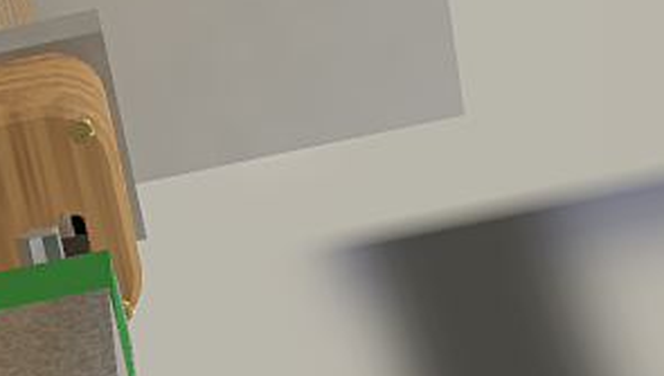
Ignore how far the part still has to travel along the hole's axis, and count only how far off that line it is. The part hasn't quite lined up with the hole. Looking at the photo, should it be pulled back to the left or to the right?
It should be pulled back to the right.
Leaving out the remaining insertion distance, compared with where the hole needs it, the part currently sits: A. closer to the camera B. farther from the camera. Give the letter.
A
